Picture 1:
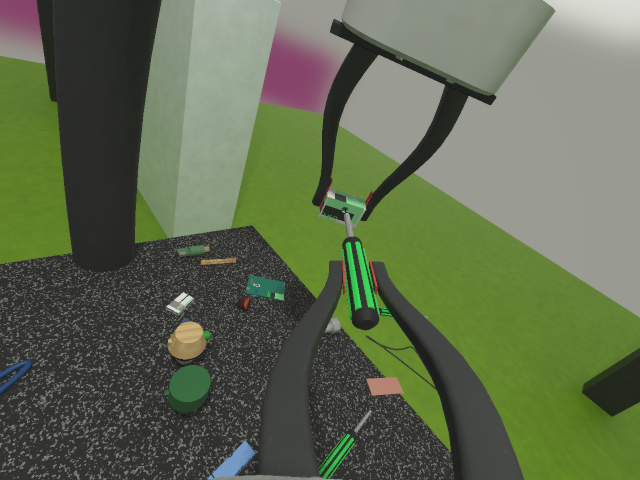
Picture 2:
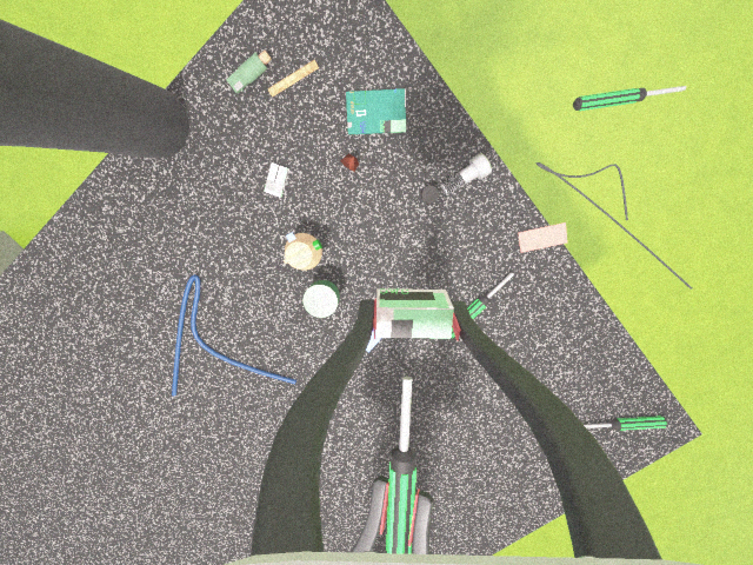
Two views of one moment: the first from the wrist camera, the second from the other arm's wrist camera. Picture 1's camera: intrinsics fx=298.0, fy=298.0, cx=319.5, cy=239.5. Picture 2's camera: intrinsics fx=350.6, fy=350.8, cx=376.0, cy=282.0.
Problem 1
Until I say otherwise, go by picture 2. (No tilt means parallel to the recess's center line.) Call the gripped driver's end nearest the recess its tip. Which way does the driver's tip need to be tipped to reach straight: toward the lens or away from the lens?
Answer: Toward the lens, by 9°.
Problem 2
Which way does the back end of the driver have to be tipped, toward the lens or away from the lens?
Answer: Away from the lens
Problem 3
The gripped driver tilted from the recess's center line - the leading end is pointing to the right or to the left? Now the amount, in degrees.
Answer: 0°
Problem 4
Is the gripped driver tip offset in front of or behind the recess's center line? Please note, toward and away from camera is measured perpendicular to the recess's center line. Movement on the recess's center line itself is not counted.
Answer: in front
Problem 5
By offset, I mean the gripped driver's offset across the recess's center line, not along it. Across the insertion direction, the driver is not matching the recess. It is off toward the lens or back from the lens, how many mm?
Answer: Toward the lens, 9.6 mm.
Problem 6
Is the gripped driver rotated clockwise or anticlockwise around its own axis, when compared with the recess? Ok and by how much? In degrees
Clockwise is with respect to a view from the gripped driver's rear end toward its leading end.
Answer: Unclear from this view: somewhere between 4° clockwise and 45° anticlockwise. I'd look again from closer, or from another side.
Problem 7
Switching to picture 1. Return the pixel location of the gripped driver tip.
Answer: (346, 215)
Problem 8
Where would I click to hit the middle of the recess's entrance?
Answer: (344, 209)
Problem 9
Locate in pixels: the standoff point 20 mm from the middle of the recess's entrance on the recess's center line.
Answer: (345, 224)
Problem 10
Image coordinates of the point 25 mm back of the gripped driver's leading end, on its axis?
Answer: (349, 231)
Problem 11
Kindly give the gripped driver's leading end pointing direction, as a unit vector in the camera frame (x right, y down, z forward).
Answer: [0.00, -0.52, 0.85]
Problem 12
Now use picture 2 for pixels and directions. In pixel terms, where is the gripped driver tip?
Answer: (407, 378)
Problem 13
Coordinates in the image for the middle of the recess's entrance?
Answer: (413, 330)
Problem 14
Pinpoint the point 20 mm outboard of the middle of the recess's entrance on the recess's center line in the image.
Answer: (412, 364)
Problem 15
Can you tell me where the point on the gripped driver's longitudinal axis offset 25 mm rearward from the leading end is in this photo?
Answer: (405, 422)
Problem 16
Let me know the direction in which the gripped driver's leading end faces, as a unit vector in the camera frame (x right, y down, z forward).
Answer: [0.03, -0.98, -0.22]
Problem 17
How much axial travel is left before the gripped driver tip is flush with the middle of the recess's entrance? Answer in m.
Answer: 0.0215 m
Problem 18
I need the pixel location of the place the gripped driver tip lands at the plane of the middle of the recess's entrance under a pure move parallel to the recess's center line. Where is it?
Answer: (409, 340)
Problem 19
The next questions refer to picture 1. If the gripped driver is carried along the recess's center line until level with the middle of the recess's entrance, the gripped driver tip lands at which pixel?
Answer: (345, 200)
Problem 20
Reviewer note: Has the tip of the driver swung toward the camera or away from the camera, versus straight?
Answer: The tip has swung 9° away from the camera.
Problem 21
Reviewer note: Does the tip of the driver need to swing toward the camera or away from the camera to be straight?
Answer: The tip needs to swing 9° toward the camera.
